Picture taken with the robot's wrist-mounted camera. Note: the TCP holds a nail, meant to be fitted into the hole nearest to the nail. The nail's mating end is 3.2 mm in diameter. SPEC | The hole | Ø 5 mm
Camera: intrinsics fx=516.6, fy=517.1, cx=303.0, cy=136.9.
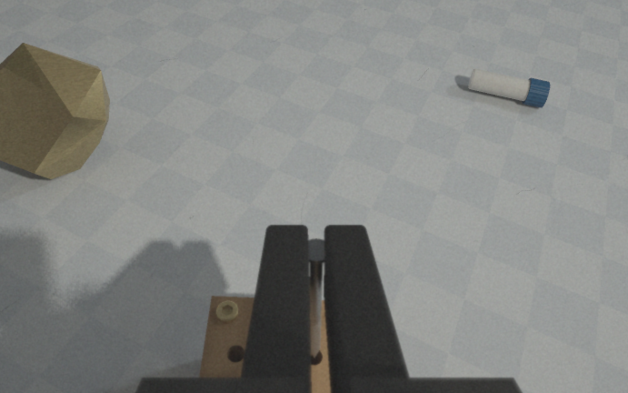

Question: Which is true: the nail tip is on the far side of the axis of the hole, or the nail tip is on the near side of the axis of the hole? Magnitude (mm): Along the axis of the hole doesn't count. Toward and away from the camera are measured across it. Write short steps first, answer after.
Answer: Leading end at (314, 357), hole at (313, 356)
Gap along the axis ≈ 2.0 mm
Pushed straight in, it lands at (313, 360)
Its miss has a component of 3.6 px to the near side
Scale that way ≈ 3.52 px/mm
Offset = 3.6 / 3.52 = 1.0 mm
Final answer: near side, 1.0 mm
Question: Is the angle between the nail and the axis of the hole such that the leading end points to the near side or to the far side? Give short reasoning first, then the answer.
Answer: Leading end at (314, 357)
30 mm back along its center line: (315, 285)
If it were straight, that would be at (323, 302)
The difference has a component of 16.8 px to the far side
At about 3.73 px/mm, that's 16.8 / 3.73 = 4.5 mm
Its rear end leans asin(4.5 / 30) = 9° that way, so its leading end points to the near side
Final answer: near side
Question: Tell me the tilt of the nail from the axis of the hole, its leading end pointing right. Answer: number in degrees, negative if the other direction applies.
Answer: 5
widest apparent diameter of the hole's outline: 18 px
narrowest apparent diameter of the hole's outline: 17 px
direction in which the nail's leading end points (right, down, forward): [0.00, 0.83, 0.56]
